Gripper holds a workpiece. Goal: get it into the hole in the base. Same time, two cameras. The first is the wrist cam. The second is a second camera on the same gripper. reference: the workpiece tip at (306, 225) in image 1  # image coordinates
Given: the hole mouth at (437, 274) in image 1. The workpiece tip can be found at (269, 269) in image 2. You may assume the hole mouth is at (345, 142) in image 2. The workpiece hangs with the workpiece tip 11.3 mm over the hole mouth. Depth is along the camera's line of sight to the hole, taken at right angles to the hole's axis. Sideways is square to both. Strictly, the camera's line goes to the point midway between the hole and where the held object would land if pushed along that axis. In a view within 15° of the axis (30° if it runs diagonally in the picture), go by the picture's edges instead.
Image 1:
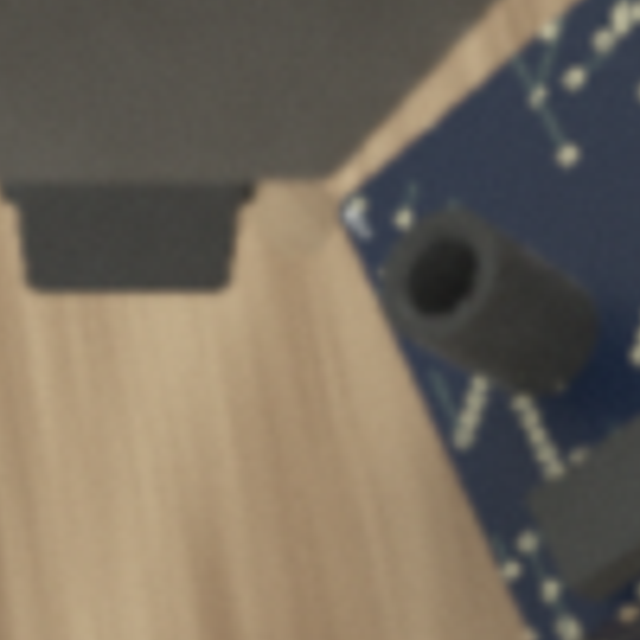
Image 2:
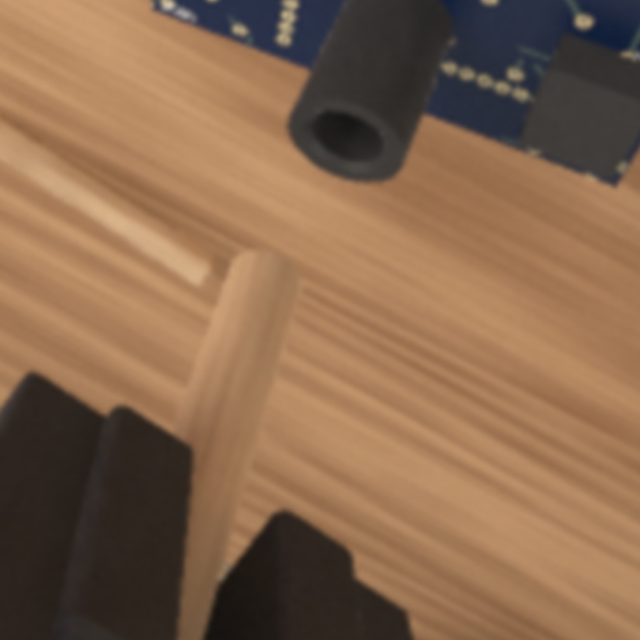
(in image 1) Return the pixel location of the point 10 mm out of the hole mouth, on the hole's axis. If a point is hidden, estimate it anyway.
(354, 224)
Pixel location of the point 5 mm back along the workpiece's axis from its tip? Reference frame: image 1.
(275, 194)
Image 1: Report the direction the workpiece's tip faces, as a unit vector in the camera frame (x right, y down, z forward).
[0.47, 0.21, 0.86]
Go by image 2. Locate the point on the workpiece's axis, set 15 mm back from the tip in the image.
(213, 443)
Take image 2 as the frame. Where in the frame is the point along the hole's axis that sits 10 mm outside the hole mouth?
(299, 245)
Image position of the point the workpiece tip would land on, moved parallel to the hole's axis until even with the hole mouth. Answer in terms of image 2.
(321, 154)
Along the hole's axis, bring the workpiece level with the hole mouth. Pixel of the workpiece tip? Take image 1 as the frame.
(400, 280)
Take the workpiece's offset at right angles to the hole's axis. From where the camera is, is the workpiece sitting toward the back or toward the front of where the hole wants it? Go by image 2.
back
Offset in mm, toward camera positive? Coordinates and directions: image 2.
-2.8 mm
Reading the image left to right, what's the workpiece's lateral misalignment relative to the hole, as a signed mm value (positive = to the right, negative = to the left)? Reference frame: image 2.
-1.3 mm
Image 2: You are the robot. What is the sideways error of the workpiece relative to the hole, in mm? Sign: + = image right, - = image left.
-1.3 mm
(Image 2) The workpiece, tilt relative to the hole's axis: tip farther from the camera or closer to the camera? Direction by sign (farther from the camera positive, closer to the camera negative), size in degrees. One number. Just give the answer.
+13
